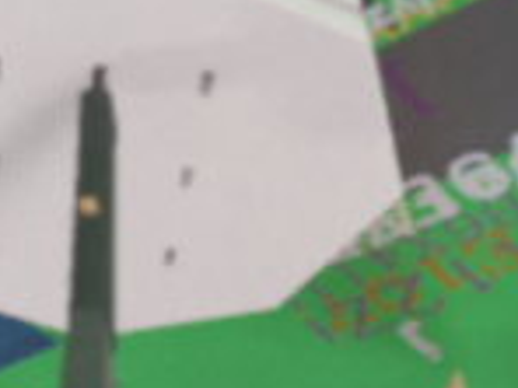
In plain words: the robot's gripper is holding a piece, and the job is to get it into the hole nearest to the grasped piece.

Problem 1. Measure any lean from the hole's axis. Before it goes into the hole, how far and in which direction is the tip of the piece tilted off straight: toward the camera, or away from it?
7.8° away from the camera
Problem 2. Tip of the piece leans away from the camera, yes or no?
Yes
